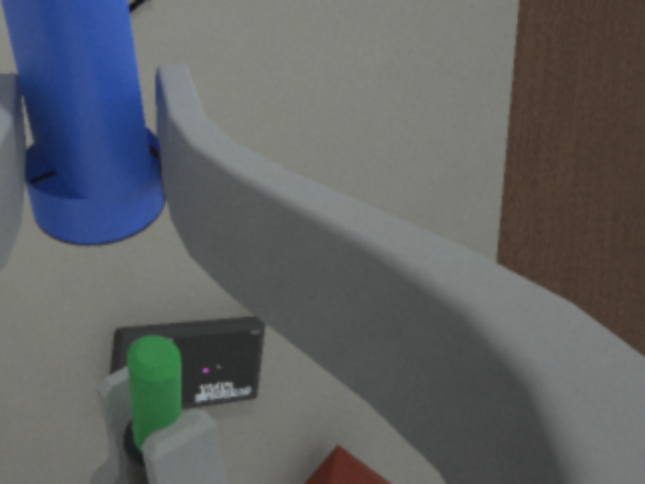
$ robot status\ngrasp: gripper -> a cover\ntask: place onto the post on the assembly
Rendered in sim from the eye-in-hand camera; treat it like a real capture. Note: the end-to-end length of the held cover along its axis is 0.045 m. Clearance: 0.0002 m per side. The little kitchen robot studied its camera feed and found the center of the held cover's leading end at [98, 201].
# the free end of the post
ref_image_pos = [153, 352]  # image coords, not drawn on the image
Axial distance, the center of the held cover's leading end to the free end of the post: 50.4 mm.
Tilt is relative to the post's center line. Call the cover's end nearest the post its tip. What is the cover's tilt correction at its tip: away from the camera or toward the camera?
The tip needs 6° away from the camera.

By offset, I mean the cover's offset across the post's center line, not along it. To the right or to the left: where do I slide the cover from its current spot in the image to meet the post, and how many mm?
To the right, 7.4 mm

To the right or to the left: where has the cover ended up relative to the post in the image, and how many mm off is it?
To the left, 7.4 mm

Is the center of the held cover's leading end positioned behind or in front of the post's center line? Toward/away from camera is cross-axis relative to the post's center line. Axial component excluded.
In front

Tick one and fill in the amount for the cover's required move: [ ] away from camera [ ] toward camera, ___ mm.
Away from camera, 8.5 mm

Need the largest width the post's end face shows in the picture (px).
35 px

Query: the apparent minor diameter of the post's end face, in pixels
30 px

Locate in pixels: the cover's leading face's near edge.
[99, 247]

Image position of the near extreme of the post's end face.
[154, 367]

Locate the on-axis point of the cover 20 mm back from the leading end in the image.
[77, 89]

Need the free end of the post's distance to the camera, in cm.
16.9 cm

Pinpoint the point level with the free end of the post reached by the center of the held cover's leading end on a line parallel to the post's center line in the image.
[117, 393]

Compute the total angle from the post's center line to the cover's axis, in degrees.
8°
